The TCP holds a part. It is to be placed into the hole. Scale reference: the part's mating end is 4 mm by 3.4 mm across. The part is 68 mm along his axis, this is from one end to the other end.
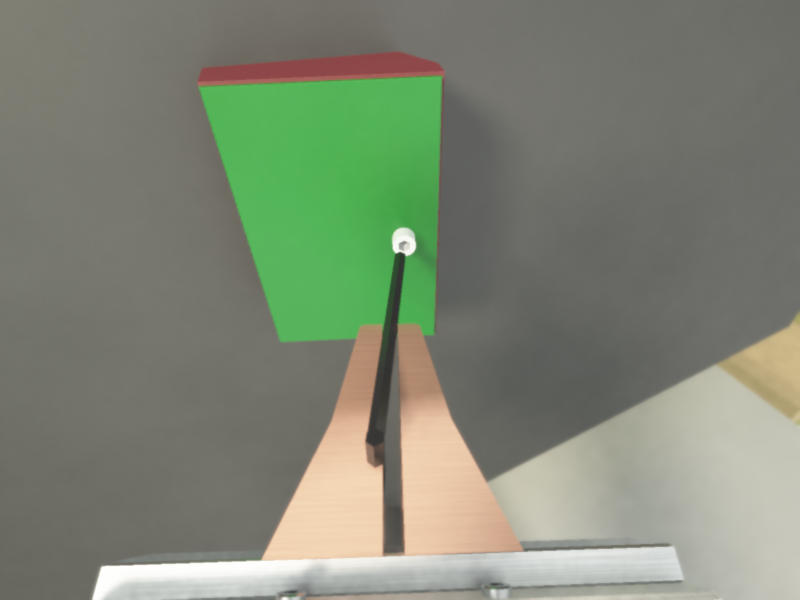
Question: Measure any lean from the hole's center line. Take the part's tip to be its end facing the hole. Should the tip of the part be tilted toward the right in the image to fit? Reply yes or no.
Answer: no
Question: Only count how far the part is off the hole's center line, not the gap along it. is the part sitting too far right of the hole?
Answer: no
